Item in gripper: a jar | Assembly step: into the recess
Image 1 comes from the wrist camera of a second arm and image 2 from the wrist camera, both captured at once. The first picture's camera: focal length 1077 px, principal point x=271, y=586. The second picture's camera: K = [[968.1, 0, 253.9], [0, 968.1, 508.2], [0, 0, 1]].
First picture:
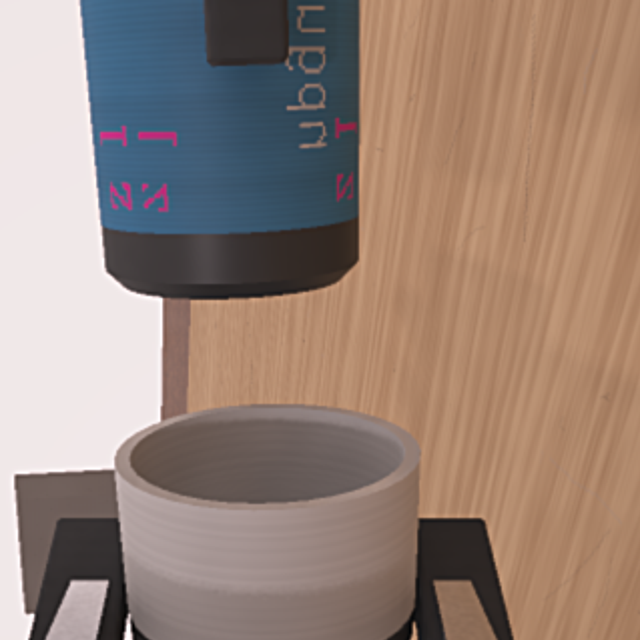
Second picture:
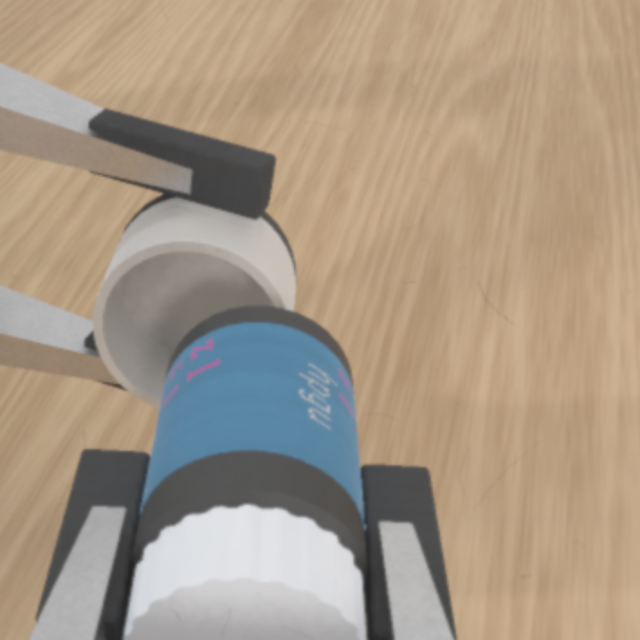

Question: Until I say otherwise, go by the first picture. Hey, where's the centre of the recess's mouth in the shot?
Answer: x=267, y=450

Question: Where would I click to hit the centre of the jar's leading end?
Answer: x=232, y=279

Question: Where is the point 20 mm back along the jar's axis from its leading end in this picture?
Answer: x=224, y=99

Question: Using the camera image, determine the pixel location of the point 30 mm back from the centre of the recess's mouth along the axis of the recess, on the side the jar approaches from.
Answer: x=259, y=180

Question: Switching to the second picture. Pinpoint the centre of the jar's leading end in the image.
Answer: x=259, y=381

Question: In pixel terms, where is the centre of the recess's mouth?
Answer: x=191, y=334

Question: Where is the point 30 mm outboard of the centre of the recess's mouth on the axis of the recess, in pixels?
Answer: x=168, y=433

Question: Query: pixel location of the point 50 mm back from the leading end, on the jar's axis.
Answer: x=247, y=602

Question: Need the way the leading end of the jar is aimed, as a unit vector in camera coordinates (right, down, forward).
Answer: [0.03, -0.65, 0.76]

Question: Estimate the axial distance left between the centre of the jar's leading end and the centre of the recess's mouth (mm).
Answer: 17.2 mm

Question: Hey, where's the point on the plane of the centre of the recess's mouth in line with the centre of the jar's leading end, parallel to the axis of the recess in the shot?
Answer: x=266, y=328

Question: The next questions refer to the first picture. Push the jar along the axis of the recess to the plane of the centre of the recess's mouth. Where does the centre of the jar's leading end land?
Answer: x=238, y=416

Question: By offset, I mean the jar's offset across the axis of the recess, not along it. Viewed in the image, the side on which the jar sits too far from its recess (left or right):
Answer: Left

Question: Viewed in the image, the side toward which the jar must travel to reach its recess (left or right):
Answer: Right

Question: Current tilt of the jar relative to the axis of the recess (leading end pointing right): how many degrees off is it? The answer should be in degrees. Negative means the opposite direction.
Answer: 0

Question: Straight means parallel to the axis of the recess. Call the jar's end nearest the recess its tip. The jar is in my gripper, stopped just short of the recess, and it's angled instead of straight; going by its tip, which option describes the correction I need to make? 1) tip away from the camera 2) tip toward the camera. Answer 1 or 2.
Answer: 1

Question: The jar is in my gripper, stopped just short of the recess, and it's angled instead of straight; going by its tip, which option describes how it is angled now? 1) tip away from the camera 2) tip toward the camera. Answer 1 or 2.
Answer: 2

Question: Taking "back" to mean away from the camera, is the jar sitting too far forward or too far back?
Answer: too far back

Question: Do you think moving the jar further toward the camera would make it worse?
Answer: No

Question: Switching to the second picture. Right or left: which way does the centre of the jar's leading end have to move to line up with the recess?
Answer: Left

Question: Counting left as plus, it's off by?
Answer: -12.9 mm
